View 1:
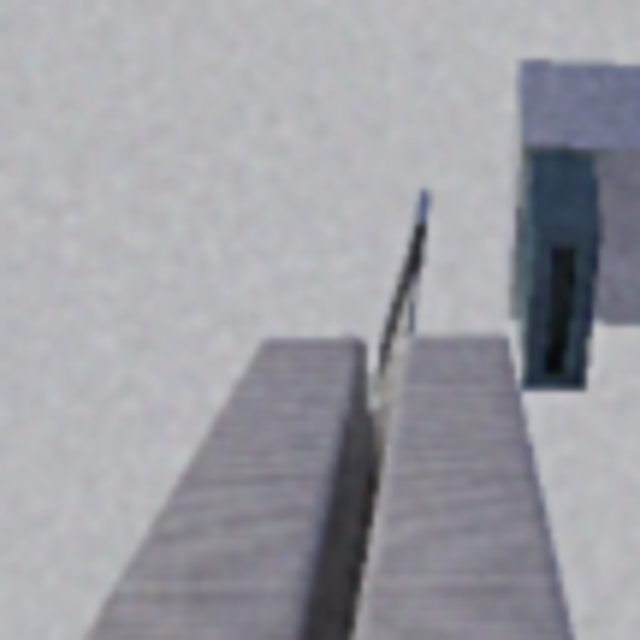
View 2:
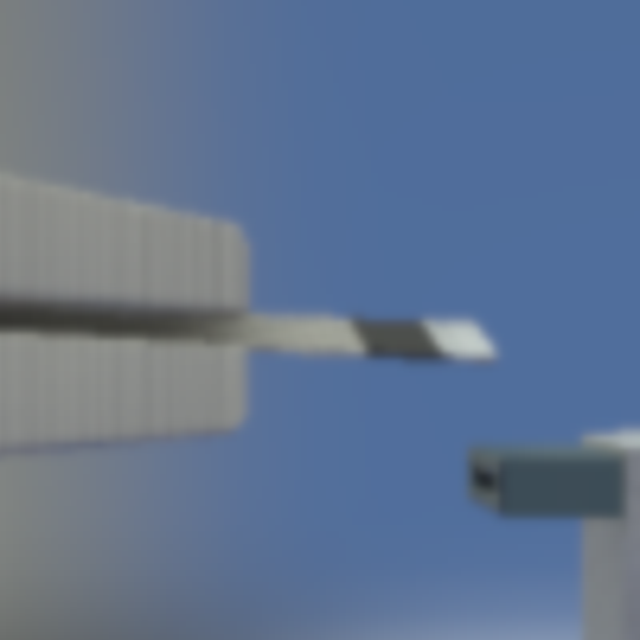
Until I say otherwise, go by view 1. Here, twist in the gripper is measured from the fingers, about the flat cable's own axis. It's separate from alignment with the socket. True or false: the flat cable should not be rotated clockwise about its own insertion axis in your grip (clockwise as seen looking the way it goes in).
True
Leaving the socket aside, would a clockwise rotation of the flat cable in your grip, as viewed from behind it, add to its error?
Yes
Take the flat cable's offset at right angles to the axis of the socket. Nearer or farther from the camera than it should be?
nearer
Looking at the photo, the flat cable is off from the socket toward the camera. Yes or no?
Yes
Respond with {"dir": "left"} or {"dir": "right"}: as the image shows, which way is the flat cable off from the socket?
{"dir": "left"}
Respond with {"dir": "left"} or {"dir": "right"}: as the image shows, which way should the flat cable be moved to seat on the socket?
{"dir": "right"}
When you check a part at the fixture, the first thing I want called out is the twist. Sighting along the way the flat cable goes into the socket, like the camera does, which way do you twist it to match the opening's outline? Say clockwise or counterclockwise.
counterclockwise
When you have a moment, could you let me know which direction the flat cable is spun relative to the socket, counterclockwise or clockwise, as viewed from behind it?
Clockwise
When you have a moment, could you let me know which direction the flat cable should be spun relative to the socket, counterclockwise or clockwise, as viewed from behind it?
Counterclockwise
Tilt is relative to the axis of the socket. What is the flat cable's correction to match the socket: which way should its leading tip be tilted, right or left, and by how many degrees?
Left, 3 degrees
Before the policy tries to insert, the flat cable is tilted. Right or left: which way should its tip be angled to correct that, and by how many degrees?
Left, 3 degrees
